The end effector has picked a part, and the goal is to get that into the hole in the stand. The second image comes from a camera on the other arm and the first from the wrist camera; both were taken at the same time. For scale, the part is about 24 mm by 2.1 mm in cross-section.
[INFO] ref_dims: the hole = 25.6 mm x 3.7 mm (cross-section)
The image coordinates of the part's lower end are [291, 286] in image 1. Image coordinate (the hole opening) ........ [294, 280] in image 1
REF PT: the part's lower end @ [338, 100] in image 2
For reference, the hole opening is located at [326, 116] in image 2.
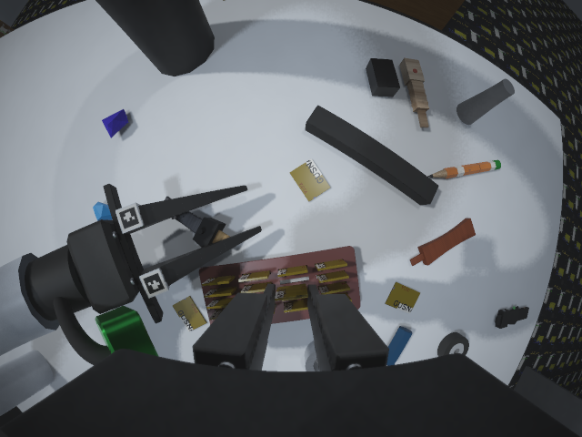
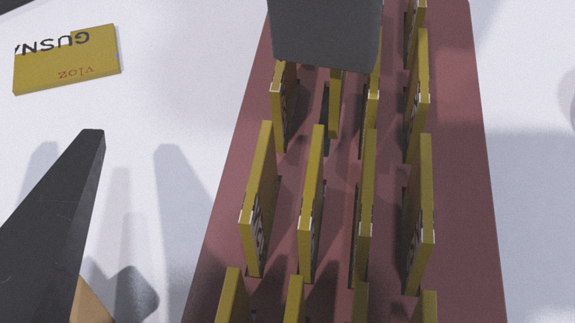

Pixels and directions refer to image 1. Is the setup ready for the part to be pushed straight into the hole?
No. Shift the part 3 mm right and 3 mm up in the image. Then push it straight in.
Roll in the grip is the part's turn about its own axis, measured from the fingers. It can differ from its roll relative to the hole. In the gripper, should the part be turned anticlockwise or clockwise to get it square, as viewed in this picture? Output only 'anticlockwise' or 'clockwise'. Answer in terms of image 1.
clockwise
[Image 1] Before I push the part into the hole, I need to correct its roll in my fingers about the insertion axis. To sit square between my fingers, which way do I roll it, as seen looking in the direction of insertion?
Clockwise
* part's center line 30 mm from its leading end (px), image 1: [291, 296]
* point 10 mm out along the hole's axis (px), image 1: [294, 283]
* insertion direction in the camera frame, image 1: [0.01, 0.01, 1.00]
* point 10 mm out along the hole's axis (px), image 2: [327, 87]
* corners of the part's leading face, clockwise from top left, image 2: [338, 65], [347, 66], [337, 140], [327, 139]
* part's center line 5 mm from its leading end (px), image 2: [338, 84]
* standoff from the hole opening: 9 mm
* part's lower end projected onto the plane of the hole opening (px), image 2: [336, 126]
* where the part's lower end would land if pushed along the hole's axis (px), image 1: [291, 283]
